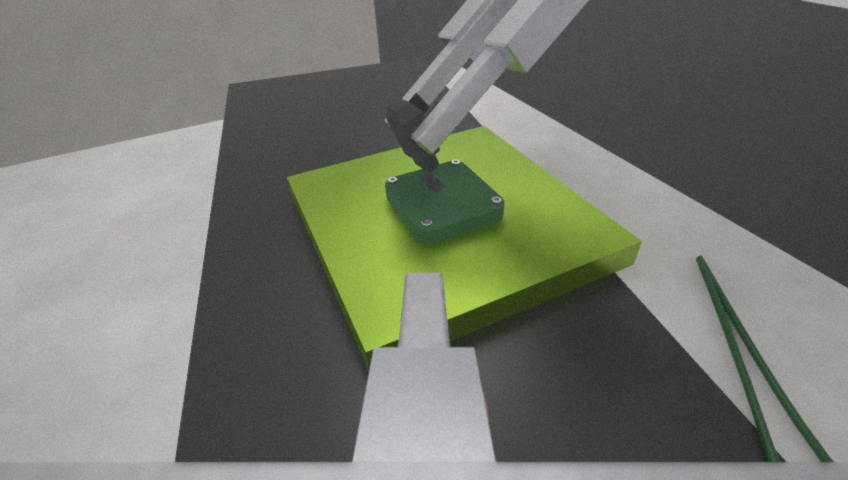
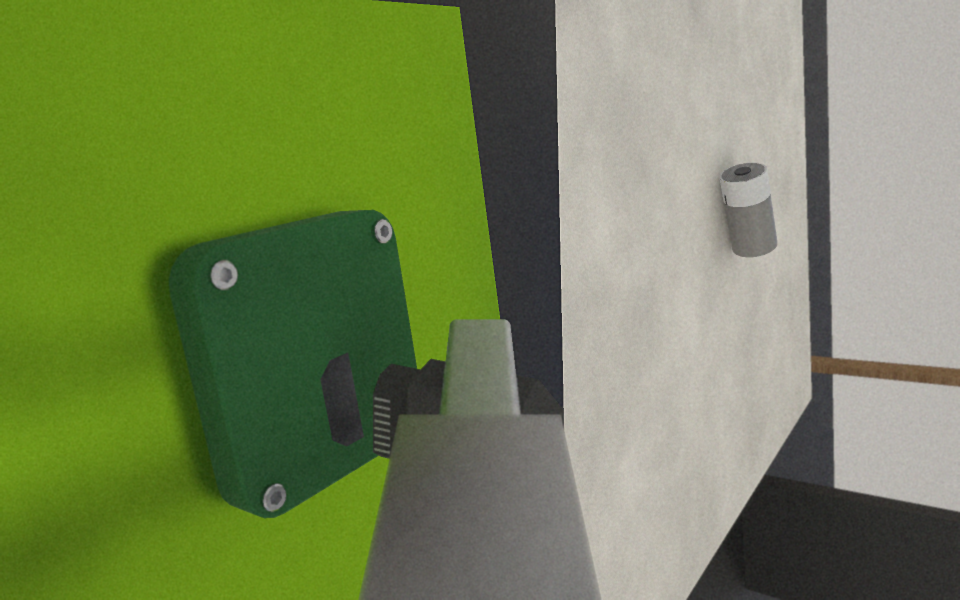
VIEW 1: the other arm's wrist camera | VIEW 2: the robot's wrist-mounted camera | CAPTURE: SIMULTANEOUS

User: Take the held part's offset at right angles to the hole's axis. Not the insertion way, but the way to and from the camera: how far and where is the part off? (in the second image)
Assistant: 1.9 mm too far from the camera

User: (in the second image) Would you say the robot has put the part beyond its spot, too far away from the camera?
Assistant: Yes

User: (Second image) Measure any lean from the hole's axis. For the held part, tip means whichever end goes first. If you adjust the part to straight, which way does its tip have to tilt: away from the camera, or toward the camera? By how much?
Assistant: Away from the camera, 23 degrees

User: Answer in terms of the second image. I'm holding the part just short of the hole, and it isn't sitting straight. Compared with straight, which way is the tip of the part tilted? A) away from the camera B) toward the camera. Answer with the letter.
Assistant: B

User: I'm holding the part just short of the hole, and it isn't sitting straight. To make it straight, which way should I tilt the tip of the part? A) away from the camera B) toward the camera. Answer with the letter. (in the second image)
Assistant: A

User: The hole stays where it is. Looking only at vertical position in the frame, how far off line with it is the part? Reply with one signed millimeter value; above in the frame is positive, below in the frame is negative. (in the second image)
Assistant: -0.7 mm

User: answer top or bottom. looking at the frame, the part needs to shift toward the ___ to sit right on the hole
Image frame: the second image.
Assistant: top
